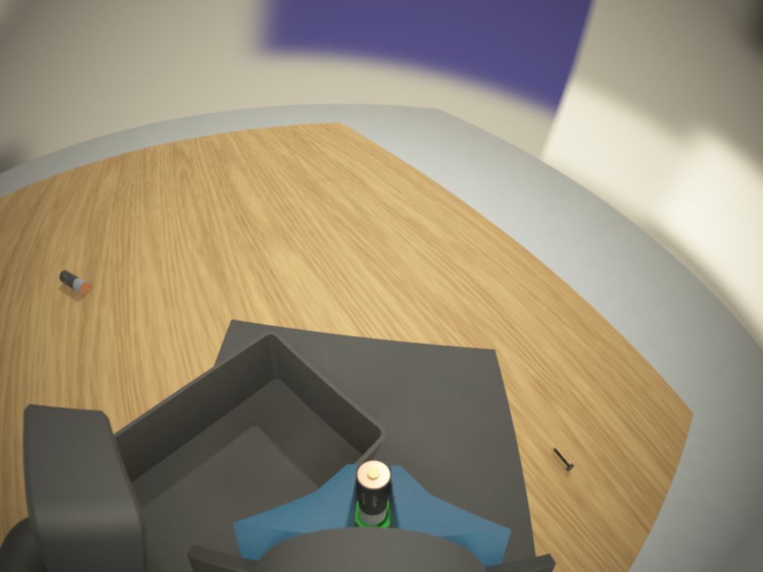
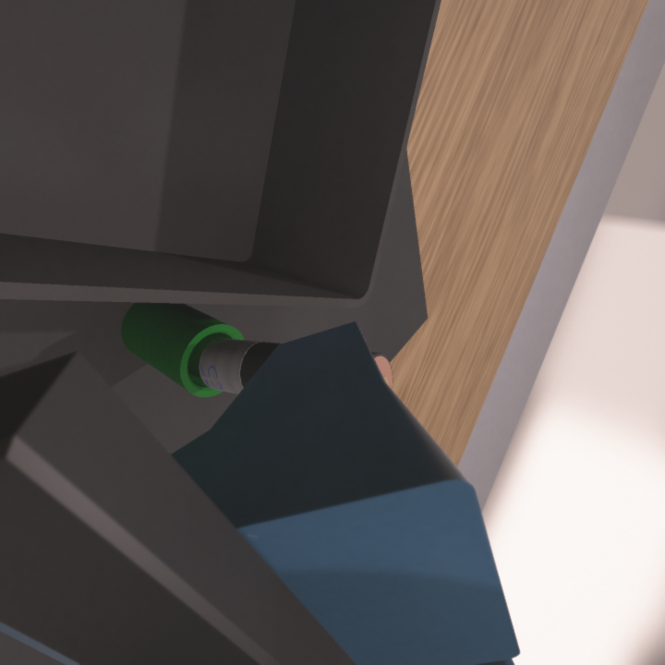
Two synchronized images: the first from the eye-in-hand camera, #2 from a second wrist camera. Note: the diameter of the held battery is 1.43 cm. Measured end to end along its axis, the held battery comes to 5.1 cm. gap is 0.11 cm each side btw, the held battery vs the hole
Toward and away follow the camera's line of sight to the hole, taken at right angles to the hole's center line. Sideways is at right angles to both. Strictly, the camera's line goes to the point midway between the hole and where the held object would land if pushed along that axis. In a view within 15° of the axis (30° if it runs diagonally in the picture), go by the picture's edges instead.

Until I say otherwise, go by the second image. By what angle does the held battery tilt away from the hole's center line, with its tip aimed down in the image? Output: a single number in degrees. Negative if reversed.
14

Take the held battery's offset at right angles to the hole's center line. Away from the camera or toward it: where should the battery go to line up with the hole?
Away from it
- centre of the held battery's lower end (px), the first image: (372, 512)
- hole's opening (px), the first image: (373, 512)
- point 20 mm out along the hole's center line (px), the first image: (380, 507)
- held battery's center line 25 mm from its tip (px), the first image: (373, 496)
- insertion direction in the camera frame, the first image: [-0.16, 0.73, 0.67]
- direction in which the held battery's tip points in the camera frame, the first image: [-0.02, 0.86, 0.51]
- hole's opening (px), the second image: (215, 361)
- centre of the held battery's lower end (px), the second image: (219, 363)
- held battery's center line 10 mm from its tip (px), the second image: (244, 367)
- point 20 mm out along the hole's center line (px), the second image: (261, 387)
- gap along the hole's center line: 0.33 cm
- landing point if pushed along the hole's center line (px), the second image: (212, 359)
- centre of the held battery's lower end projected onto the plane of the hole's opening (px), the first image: (371, 513)

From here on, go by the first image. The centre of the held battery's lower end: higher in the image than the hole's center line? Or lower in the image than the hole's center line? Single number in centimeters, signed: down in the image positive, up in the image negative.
0.04
